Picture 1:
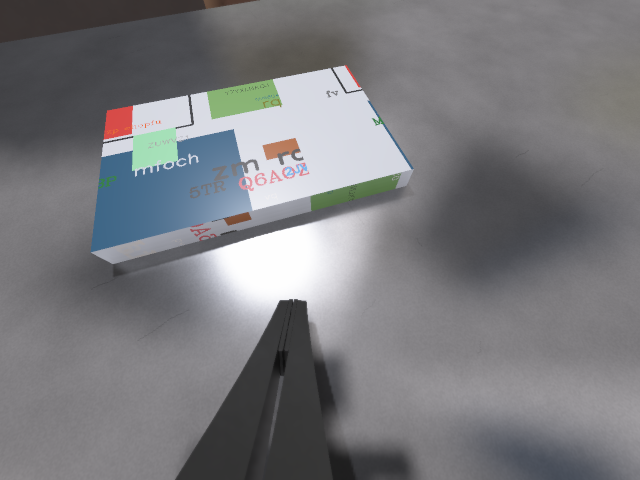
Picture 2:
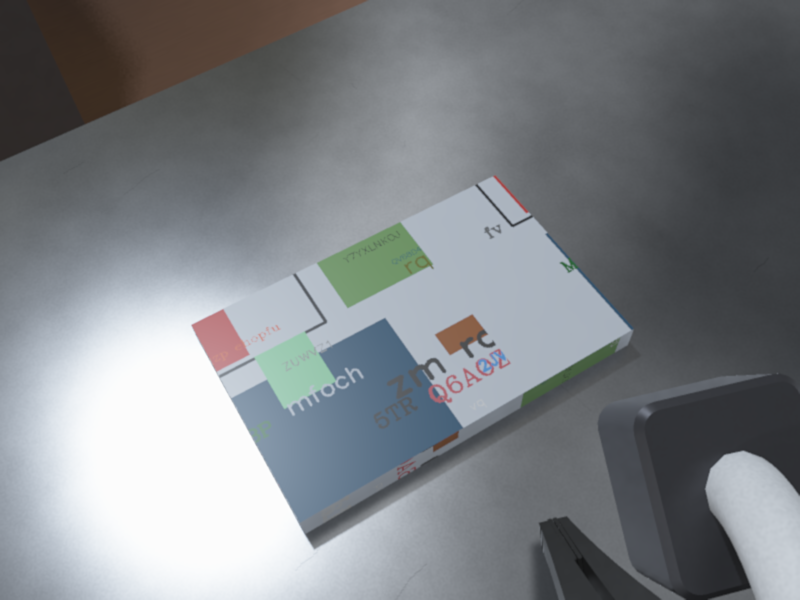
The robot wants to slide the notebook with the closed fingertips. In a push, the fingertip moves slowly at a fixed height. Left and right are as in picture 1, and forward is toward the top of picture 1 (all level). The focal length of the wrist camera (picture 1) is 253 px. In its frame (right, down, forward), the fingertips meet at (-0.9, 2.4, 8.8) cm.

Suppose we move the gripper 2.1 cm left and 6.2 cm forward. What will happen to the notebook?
It slides along with almost no turn.
